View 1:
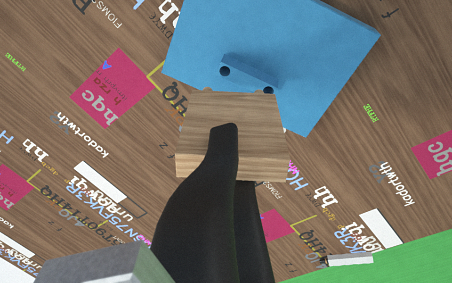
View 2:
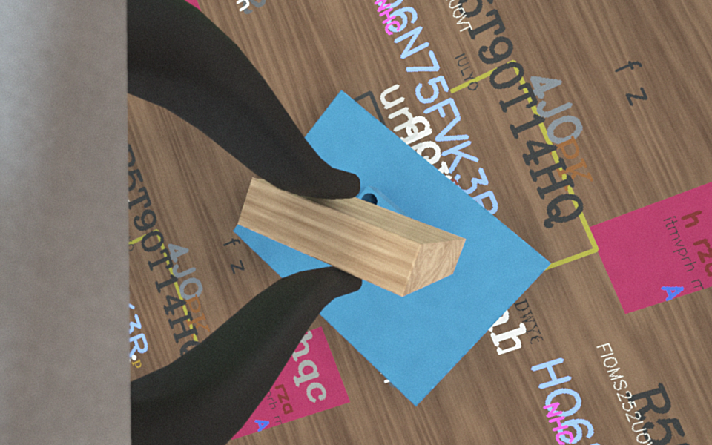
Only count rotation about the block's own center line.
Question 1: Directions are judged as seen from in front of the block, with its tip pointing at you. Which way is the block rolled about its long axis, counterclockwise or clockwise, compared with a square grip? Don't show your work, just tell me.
Counterclockwise
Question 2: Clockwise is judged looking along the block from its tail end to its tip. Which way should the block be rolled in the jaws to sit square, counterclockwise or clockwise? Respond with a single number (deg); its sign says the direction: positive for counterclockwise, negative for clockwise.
+21.7
